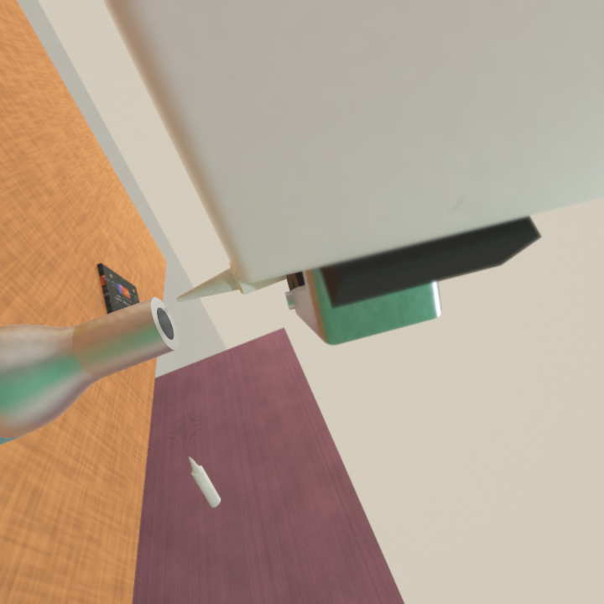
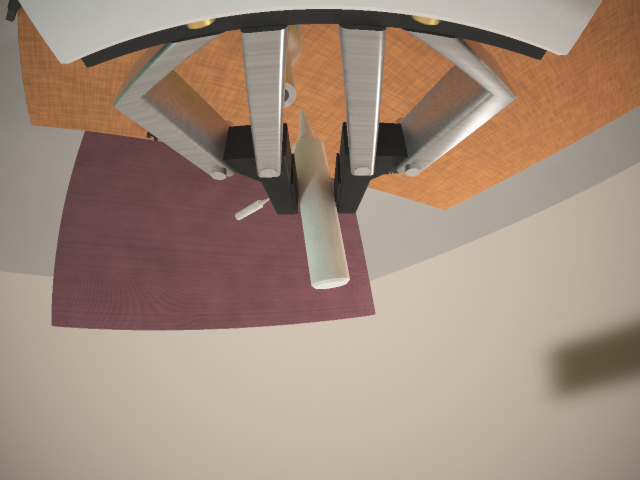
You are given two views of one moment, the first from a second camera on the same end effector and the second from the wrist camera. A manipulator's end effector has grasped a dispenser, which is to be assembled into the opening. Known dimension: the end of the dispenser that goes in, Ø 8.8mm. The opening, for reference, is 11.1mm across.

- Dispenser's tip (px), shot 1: [177, 299]
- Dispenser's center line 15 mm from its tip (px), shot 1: [217, 285]
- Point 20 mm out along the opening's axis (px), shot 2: [279, 127]
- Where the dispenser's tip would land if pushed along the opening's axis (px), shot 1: [168, 302]
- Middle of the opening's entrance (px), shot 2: [276, 96]
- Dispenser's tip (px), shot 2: [301, 110]

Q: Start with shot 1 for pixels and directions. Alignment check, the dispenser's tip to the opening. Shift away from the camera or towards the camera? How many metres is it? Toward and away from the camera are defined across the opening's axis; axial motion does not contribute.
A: 0.013 m towards
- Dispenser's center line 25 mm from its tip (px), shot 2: [308, 151]
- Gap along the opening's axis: 0.003 m
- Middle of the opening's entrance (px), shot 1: [165, 323]

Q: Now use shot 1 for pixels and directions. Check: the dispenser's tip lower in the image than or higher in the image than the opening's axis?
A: Higher
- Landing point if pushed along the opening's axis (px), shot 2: [301, 106]
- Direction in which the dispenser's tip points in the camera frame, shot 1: [-0.92, 0.36, -0.12]

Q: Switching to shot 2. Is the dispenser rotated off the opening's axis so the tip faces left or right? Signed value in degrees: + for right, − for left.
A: 0

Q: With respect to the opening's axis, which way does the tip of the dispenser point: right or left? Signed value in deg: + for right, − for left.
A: 0
